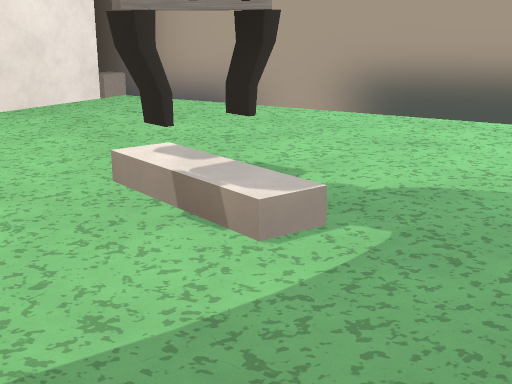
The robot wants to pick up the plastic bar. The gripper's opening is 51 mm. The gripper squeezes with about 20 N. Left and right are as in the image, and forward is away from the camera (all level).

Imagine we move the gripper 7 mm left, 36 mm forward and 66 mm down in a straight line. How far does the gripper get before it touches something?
About 33 mm
